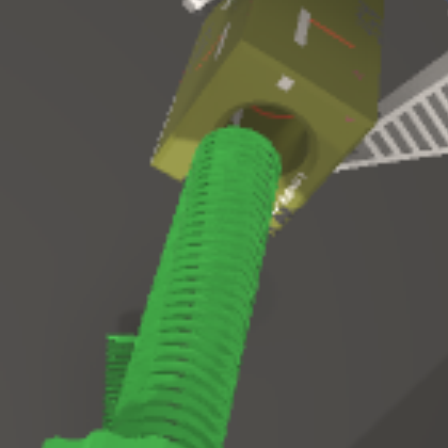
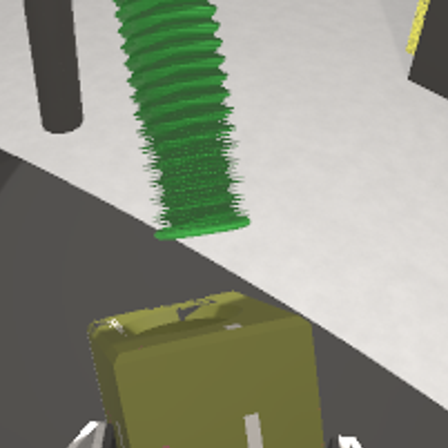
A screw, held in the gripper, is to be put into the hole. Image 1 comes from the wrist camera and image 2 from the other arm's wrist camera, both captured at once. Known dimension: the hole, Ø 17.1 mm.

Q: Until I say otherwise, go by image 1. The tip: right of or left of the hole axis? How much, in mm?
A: Left, 4.2 mm
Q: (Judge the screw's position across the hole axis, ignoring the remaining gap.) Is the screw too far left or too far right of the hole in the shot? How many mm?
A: Left, 4.2 mm
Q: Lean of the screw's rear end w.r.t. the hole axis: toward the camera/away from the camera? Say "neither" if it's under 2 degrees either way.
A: neither
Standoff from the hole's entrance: 13.8 mm
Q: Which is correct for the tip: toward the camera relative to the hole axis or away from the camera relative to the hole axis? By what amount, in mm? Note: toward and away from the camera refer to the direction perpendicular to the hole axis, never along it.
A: Toward, 4.5 mm
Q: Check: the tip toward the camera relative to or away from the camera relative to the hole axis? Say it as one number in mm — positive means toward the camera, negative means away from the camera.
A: 4.5
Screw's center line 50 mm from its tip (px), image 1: [191, 342]
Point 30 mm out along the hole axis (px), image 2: [149, 141]
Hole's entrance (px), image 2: [180, 318]
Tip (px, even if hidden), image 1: [237, 160]
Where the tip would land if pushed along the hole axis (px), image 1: [247, 123]
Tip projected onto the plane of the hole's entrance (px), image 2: [216, 314]
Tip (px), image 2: [203, 232]
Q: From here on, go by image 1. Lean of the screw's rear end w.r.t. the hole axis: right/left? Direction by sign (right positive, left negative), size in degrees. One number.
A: 0
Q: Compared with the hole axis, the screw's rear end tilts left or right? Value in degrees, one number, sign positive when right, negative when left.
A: 0
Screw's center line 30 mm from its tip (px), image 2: [173, 52]
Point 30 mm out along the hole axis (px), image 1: [244, 236]
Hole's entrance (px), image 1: [264, 147]
